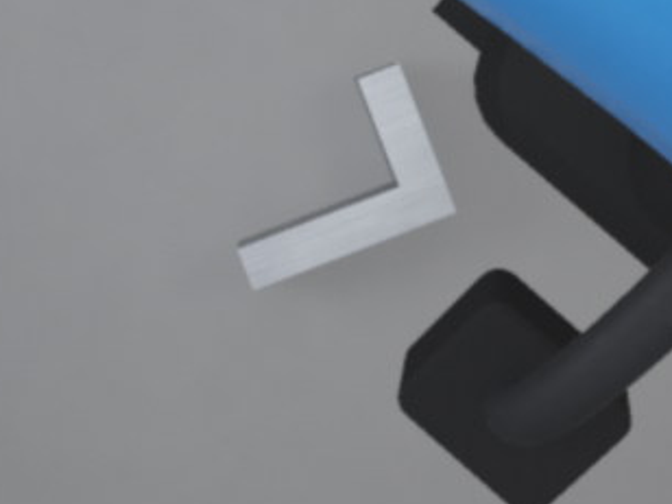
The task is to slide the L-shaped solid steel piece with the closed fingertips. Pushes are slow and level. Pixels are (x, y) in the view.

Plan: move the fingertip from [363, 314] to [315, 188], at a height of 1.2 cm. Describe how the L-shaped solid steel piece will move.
It slides, and turns clockwise by about 35° (seen from above).

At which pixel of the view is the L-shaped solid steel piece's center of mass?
[362, 191]

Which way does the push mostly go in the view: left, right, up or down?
up
